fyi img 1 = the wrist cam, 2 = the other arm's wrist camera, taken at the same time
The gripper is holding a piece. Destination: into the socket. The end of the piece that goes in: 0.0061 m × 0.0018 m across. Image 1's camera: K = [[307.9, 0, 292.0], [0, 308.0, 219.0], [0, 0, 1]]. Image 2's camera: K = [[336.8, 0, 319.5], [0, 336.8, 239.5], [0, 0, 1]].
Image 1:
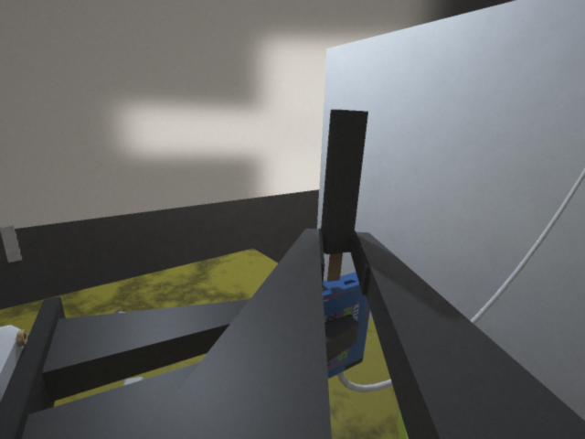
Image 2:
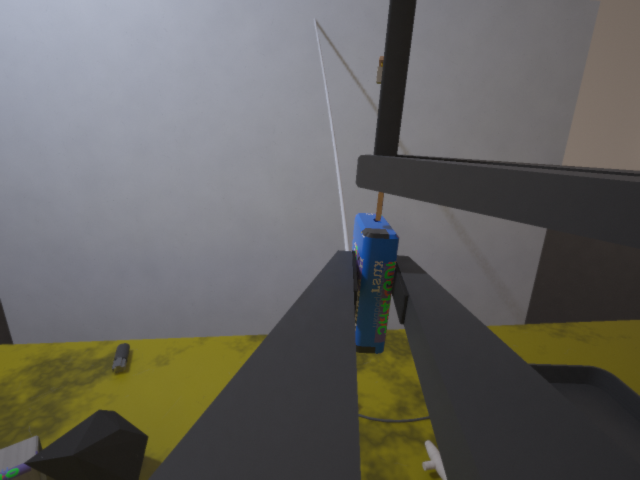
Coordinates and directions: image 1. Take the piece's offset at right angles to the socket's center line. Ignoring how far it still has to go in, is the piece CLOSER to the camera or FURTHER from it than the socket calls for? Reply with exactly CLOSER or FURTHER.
CLOSER

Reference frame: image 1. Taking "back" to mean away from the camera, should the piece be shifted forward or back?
back

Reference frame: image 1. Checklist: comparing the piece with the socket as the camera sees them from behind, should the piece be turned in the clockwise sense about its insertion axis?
No
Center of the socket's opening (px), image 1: (349, 282)
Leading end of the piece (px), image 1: (332, 280)
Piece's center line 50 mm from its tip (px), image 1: (344, 162)
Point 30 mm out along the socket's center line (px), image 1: (356, 217)
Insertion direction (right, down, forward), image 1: [-0.05, 0.95, 0.31]
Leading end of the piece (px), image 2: (378, 219)
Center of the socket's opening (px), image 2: (376, 220)
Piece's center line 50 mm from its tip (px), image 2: (396, 59)
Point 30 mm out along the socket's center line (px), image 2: (386, 136)
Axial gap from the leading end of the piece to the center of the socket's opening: 2.5 mm
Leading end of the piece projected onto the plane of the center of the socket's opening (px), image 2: (377, 226)
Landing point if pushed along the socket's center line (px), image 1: (332, 285)
